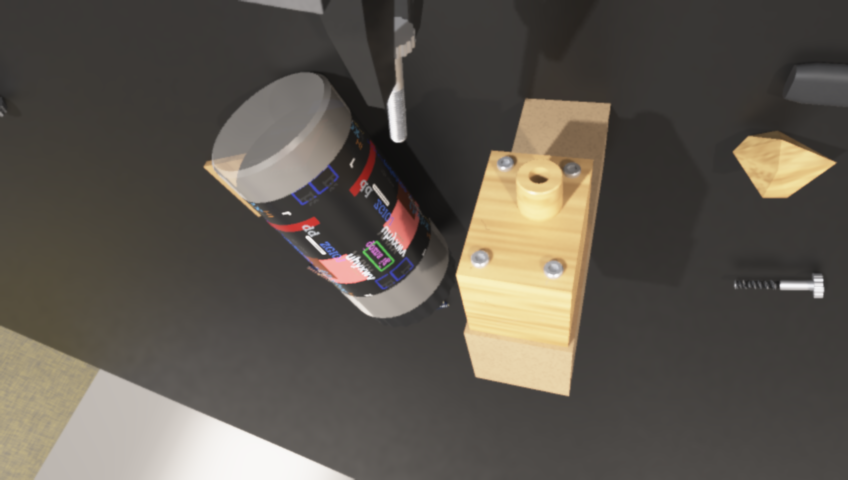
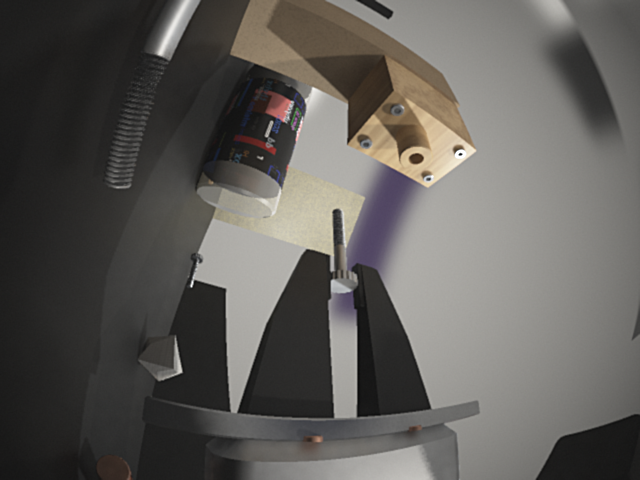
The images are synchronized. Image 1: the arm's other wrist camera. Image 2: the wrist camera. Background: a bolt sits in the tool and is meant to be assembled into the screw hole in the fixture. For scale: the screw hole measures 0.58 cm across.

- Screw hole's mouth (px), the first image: (539, 175)
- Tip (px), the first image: (398, 136)
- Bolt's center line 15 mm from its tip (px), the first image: (395, 98)
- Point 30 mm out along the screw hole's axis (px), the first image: (537, 89)
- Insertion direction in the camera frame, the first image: [0.17, 0.56, 0.81]
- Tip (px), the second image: (337, 211)
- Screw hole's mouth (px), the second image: (416, 158)
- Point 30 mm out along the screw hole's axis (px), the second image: (428, 229)
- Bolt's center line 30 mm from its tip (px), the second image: (340, 269)
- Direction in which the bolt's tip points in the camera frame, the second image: [0.00, -0.80, 0.61]
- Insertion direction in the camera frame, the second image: [0.08, -0.87, 0.49]
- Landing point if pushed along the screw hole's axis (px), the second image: (337, 207)
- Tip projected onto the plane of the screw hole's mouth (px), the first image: (400, 141)

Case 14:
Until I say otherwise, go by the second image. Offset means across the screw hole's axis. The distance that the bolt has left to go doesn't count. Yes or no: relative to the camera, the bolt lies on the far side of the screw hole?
Yes

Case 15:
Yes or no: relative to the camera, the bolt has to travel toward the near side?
Yes

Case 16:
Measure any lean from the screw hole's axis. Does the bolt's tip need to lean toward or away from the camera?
It needs to lean toward the camera.

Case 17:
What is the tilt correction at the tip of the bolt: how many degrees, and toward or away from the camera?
7° toward the camera

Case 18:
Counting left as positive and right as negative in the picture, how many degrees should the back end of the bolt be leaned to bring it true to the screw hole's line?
6°

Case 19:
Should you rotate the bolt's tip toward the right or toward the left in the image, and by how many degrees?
Toward the right, 6°
